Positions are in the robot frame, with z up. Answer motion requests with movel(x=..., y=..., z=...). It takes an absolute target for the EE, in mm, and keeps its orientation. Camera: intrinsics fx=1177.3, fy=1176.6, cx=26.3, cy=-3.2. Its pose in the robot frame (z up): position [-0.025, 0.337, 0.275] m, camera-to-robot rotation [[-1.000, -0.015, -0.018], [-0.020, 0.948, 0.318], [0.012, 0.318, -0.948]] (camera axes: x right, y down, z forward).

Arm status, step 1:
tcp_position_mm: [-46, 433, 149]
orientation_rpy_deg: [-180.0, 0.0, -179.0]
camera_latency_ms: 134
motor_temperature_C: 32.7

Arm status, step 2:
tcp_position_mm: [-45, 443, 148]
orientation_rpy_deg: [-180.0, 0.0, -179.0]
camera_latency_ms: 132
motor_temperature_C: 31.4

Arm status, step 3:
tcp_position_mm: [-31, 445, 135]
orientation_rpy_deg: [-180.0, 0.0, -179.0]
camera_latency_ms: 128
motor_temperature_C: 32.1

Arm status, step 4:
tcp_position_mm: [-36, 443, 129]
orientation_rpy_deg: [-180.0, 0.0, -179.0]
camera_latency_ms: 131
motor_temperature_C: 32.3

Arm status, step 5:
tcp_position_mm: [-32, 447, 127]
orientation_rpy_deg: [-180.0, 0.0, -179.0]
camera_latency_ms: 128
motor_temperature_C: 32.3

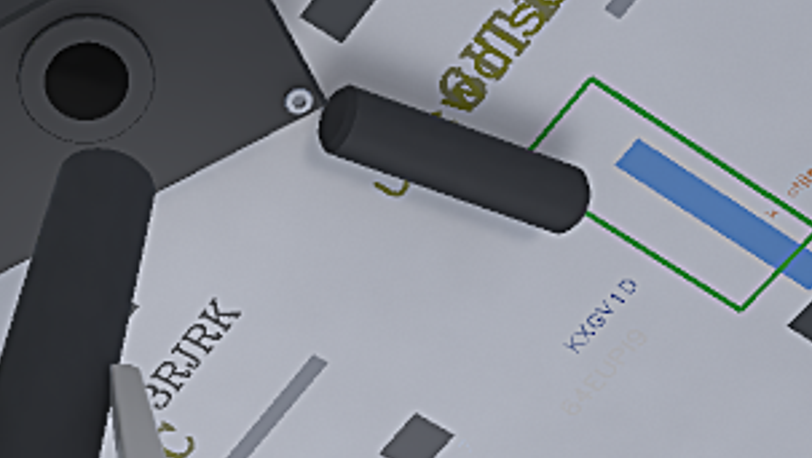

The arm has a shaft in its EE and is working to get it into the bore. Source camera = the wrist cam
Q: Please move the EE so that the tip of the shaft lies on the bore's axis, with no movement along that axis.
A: movel(x=-31, y=446, z=127)

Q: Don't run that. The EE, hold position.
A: movel(x=-32, y=447, z=127)

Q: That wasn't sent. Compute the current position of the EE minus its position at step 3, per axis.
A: [-1, 2, -8]
